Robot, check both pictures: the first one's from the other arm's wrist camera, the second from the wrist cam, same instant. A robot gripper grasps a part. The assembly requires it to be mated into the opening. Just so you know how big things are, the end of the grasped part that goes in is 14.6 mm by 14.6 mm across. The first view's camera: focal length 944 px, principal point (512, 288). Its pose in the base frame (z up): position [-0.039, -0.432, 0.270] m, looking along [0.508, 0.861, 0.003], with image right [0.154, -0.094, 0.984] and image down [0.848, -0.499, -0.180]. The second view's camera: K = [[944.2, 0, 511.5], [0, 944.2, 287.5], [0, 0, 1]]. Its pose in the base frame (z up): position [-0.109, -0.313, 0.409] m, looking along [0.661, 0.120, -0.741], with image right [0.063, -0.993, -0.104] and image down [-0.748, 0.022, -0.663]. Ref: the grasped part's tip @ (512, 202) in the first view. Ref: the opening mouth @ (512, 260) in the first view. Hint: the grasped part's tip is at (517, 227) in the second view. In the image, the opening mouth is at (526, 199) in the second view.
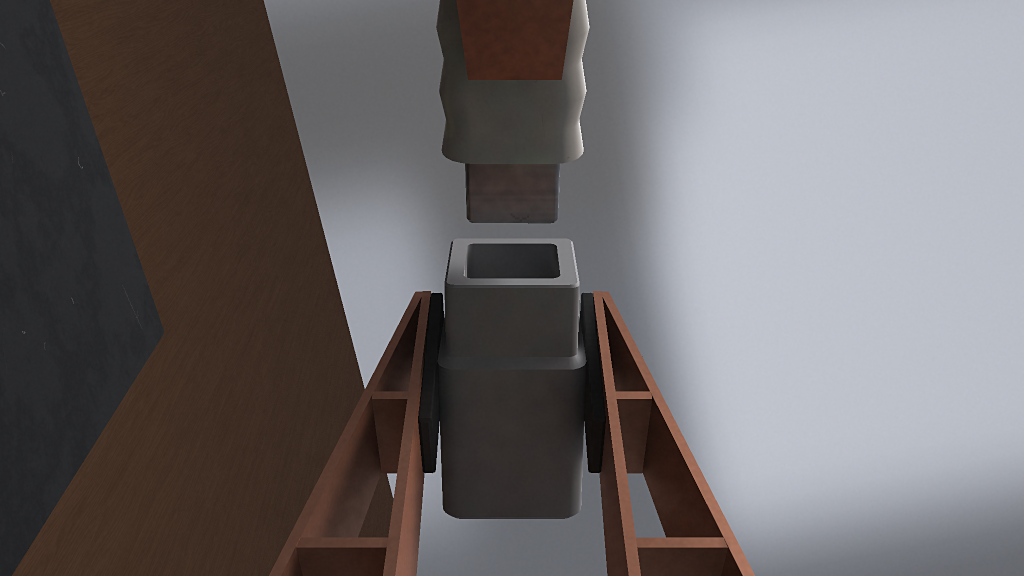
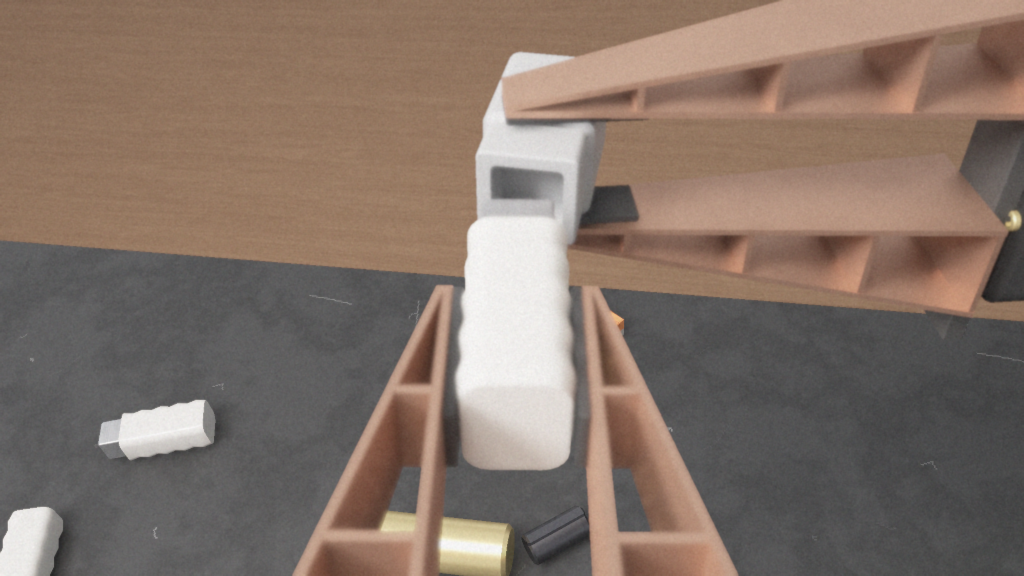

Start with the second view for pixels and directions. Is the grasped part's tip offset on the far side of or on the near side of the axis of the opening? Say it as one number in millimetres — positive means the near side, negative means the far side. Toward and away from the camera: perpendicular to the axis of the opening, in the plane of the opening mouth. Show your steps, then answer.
The second view: tip at (517, 227), opening at (526, 199)
The first view: tip at (512, 202), opening at (512, 260)
Let g be the gap along the axis, d the offset away from the second view's camera, and s the offset to the right in the second view
s ≈ 0.0 mm
In the second view it looks 5.9 mm out along the axis: 0.58 g + 0.81 d = 5.9
In the first view it looks 9.6 mm out along the axis: 0.93 g + 0.09 d - 0.36 s = 9.6
Solving: g = 10.3 mm, d = -0.1 mm
So: 0.1
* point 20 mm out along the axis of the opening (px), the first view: (512, 144)
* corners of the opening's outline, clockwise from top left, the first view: (467, 243), (556, 243), (560, 278), (463, 278)
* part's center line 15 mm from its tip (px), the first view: (512, 117)
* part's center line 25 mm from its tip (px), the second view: (517, 307)
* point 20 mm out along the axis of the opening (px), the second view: (508, 256)
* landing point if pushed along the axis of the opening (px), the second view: (526, 199)
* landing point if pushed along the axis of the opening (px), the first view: (512, 260)
